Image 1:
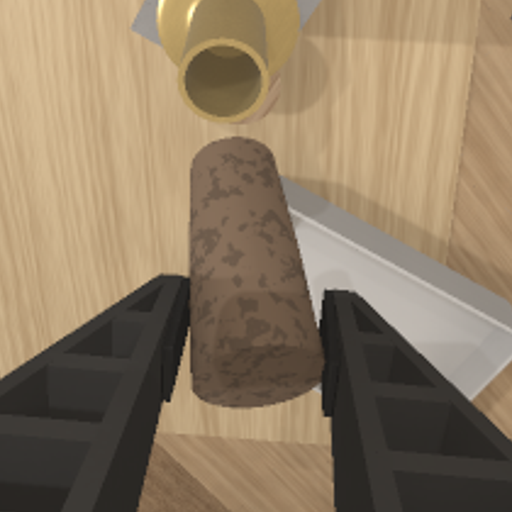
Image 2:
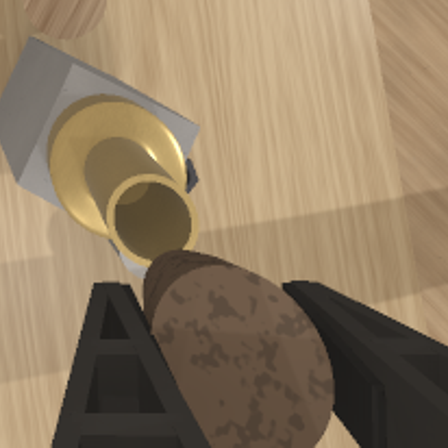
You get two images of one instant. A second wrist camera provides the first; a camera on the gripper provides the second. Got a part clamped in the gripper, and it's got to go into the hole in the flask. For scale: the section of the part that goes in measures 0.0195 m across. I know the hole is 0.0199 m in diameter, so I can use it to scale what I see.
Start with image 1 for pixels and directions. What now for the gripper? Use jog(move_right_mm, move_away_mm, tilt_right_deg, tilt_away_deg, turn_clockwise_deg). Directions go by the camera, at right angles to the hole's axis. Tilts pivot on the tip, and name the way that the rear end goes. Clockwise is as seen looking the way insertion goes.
jog(-3.4, -0.1, -7, -16, 0)
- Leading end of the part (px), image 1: (233, 167)
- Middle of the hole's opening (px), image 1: (223, 82)
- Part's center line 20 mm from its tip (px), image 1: (243, 249)
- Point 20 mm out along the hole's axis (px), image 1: (220, 116)
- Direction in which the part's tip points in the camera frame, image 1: [-0.13, -0.71, 0.70]
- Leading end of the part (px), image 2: (188, 299)
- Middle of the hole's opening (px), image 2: (152, 220)
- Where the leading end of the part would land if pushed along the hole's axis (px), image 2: (138, 219)
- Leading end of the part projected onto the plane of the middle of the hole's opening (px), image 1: (236, 83)
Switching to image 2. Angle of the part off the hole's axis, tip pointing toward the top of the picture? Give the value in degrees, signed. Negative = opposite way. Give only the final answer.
-16
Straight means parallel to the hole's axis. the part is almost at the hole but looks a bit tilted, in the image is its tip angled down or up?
its tip is angled down.
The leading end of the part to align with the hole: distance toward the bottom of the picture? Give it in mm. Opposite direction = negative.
+0.1
